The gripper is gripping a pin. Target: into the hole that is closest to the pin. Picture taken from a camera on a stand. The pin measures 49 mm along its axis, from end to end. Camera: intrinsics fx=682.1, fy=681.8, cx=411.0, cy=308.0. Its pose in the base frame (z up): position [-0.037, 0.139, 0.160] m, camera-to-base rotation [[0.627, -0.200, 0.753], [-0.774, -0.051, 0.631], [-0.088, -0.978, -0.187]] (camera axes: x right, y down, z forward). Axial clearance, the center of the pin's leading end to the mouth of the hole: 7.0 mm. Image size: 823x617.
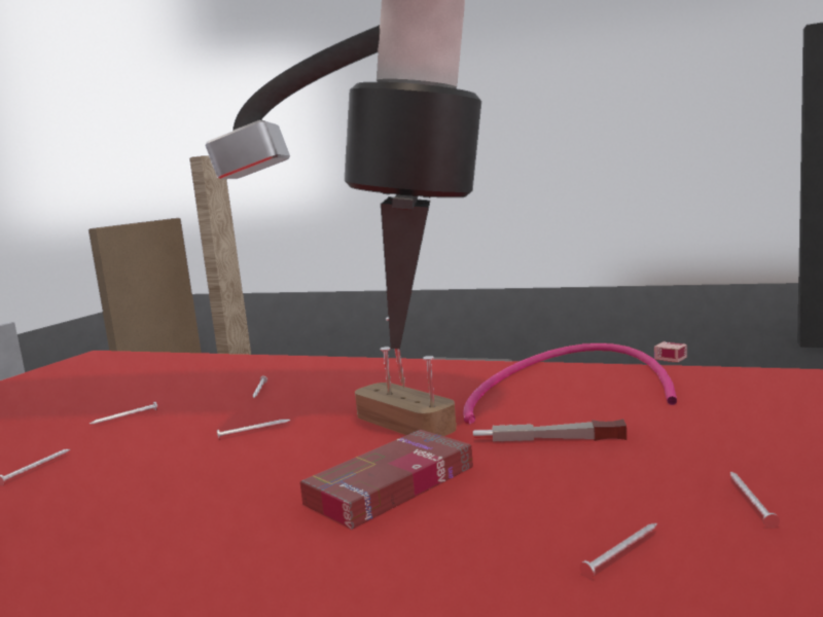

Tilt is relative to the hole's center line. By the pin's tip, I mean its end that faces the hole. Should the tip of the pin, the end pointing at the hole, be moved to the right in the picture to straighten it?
No

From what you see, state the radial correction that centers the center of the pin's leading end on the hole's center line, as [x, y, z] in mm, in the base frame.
[0.3, 1.8, 0.0]

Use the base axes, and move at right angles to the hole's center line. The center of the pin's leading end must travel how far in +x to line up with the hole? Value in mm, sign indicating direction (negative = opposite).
0.3

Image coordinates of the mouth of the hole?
(403, 397)

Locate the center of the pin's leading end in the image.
(404, 388)

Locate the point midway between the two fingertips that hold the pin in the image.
(395, 346)

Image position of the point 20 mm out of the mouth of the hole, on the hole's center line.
(400, 368)

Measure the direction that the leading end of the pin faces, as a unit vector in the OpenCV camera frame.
[0.17, 0.96, 0.21]

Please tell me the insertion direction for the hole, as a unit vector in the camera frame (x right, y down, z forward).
[0.09, 0.98, 0.19]

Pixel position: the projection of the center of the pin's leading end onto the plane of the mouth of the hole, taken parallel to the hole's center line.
(405, 398)
